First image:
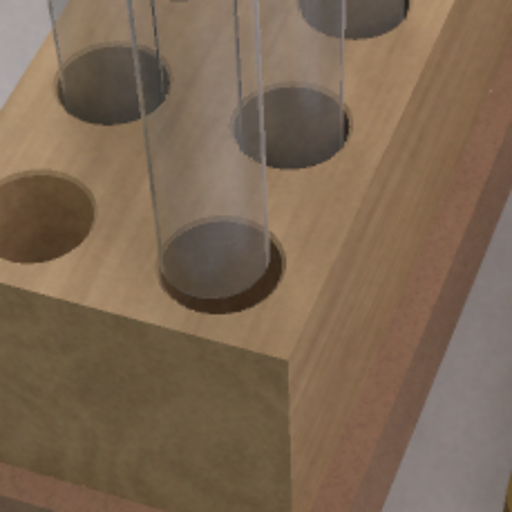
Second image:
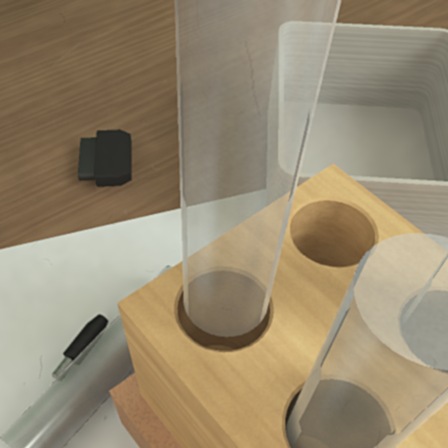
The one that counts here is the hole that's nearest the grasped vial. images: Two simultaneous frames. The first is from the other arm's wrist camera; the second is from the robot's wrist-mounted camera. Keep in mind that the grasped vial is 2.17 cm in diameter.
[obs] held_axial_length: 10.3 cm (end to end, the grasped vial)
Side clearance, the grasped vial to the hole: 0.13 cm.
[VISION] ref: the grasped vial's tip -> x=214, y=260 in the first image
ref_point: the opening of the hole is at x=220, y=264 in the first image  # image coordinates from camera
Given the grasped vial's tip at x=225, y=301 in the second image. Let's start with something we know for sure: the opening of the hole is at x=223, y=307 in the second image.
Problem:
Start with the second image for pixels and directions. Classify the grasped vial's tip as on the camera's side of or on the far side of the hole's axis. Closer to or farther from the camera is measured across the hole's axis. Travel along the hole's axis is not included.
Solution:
Far side

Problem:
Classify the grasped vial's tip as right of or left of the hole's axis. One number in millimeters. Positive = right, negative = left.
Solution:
0

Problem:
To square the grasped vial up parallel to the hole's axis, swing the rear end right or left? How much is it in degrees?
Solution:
1° left

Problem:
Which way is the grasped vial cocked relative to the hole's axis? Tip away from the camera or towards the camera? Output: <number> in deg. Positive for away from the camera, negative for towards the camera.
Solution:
0

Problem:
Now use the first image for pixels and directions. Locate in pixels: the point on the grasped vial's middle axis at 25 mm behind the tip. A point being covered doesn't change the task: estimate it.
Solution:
x=206, y=164

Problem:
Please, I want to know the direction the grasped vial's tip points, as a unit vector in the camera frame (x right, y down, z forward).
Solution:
[0.05, 0.52, 0.85]

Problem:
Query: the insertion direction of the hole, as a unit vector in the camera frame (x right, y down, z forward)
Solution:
[0.05, 0.51, 0.86]

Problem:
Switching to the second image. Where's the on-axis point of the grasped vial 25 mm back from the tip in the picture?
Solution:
x=231, y=241

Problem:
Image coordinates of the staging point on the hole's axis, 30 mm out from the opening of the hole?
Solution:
x=229, y=235

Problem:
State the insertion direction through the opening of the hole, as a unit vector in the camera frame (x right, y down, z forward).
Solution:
[0.00, 0.52, 0.85]

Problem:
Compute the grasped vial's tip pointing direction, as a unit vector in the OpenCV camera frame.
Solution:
[-0.01, 0.52, 0.85]

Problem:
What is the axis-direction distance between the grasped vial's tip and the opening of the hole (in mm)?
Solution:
1

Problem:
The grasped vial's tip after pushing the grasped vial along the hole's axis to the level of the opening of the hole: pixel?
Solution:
x=225, y=303

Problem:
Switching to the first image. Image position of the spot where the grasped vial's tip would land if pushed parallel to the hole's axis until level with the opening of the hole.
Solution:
x=215, y=264

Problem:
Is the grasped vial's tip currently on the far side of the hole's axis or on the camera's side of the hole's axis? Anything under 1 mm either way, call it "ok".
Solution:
ok
